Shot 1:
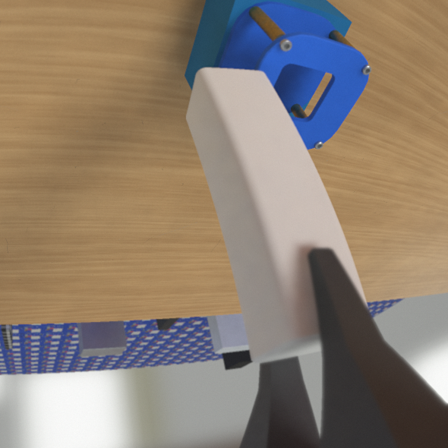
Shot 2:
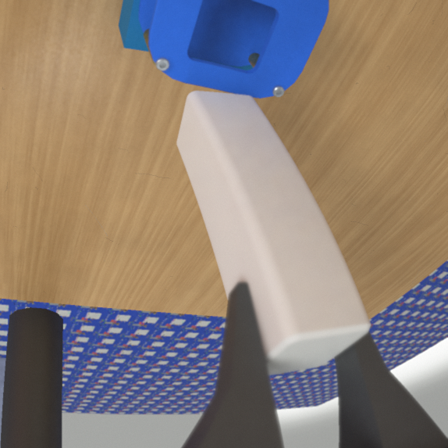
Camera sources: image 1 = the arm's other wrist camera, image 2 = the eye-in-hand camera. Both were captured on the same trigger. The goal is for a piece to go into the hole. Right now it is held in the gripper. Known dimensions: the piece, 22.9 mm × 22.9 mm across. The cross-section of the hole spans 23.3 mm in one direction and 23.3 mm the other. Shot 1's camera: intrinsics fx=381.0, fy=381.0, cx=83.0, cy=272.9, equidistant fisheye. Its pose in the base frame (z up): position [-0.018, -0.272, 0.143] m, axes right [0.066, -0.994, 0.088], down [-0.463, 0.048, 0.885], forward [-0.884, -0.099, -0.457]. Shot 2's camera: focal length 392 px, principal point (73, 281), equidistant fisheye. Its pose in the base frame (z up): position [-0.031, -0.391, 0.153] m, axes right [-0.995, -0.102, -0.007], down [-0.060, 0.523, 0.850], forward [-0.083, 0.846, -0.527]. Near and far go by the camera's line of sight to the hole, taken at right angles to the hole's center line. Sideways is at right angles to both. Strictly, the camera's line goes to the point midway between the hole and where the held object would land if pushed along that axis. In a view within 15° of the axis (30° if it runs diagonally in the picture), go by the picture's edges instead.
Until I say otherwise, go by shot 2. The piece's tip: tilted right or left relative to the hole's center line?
left
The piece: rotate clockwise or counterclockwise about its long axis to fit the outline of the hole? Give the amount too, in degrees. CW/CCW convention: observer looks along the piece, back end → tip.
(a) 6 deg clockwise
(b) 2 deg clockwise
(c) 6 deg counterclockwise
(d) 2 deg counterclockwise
a
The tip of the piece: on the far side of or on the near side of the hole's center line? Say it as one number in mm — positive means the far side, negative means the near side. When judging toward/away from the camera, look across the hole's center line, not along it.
23.2
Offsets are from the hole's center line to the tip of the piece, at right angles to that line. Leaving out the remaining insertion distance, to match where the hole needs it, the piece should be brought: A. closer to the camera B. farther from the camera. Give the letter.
A
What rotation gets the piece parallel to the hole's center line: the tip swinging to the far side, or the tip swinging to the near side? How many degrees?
3 deg to the far side
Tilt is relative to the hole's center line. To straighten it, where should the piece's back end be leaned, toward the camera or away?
It should be leaned toward the camera.
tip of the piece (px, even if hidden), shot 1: (224, 95)
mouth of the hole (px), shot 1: (299, 95)
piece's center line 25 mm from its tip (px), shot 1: (250, 155)
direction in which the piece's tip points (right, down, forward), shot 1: [-0.09, -0.91, 0.40]
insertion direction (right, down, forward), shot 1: [-0.09, -0.89, 0.46]
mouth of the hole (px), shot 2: (233, 33)
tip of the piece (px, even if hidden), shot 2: (214, 120)
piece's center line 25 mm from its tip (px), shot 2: (240, 173)
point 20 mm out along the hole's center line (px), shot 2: (257, 65)
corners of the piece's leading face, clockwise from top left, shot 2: (189, 91), (251, 96), (234, 146), (177, 144)
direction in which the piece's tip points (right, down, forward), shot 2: [-0.06, -0.85, 0.52]
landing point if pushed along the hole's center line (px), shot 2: (212, 116)
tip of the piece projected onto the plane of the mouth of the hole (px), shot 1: (221, 90)
